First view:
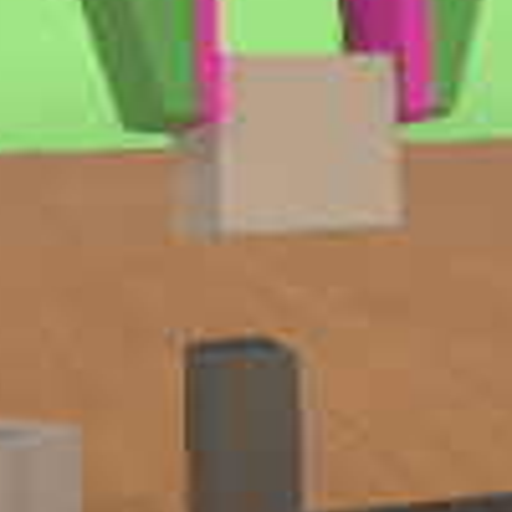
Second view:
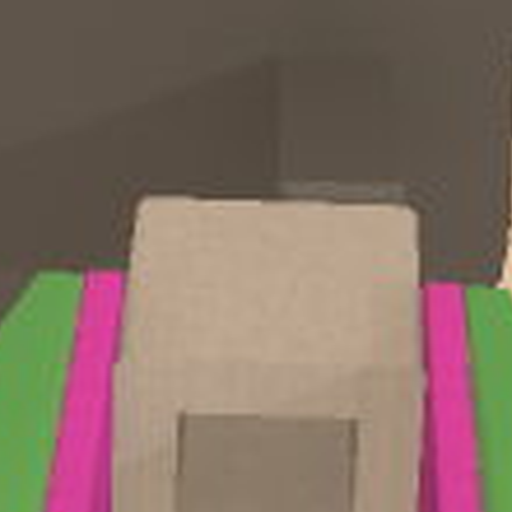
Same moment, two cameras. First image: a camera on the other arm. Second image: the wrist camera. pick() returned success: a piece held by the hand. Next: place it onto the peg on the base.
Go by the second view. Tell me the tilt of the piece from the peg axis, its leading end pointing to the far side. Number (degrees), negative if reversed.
-7
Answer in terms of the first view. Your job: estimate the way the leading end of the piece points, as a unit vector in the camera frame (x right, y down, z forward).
[0.05, 1.00, -0.02]
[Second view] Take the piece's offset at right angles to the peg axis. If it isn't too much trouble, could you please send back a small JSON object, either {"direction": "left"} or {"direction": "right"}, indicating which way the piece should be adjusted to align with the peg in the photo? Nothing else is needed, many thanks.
{"direction": "right"}
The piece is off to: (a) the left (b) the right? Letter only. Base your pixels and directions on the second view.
a
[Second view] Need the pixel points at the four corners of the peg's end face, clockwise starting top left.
(287, 195), (395, 197), (391, 297), (284, 295)
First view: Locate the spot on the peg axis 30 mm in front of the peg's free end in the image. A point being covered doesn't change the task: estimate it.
(234, 7)
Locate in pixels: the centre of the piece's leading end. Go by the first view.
(285, 233)
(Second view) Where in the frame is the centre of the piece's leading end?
(272, 317)
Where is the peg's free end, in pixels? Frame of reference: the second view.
(339, 246)
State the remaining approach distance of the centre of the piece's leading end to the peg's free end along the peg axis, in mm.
9.8 mm
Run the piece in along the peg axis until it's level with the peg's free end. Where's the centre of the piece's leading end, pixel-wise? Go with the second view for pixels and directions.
(274, 241)
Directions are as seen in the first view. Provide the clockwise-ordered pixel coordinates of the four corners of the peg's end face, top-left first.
(192, 341), (265, 335), (290, 348), (214, 354)
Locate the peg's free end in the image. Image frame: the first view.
(240, 344)
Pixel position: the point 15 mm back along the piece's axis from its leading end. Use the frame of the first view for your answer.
(278, 66)
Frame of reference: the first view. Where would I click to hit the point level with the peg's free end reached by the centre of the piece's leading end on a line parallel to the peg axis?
(287, 341)
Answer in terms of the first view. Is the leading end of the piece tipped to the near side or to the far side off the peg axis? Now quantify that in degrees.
near side, 7 degrees
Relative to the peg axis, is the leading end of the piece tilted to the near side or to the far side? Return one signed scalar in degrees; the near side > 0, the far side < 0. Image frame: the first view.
7
